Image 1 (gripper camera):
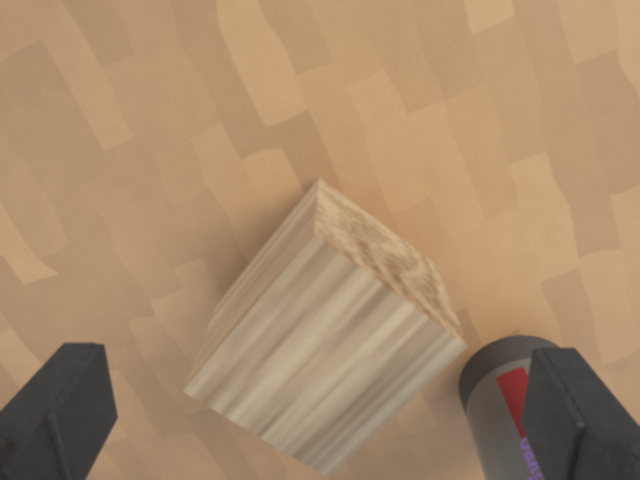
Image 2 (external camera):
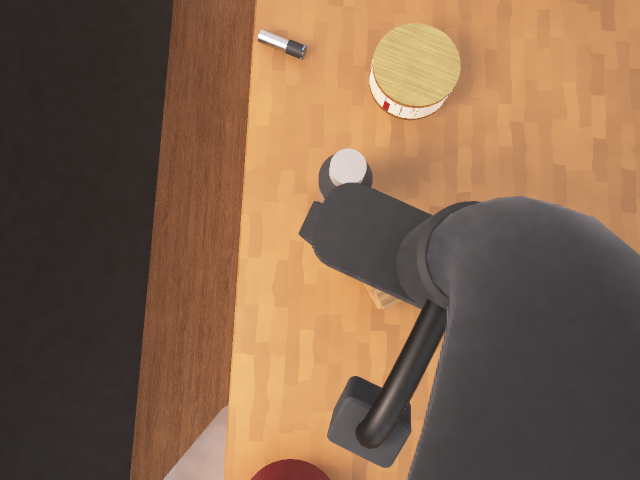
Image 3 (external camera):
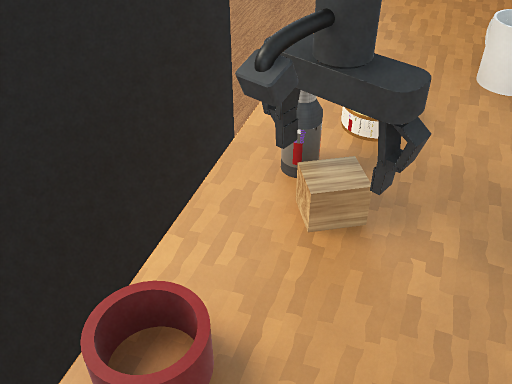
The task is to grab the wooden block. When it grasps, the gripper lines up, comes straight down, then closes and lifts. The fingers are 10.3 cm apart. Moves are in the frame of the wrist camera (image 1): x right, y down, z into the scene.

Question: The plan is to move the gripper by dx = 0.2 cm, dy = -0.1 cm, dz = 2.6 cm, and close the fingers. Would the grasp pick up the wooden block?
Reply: Yes.

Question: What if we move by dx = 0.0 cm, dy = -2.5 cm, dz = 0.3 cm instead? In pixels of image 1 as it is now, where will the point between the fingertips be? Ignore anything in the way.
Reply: (316, 283)

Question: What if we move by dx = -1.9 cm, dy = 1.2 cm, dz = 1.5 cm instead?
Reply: (246, 411)
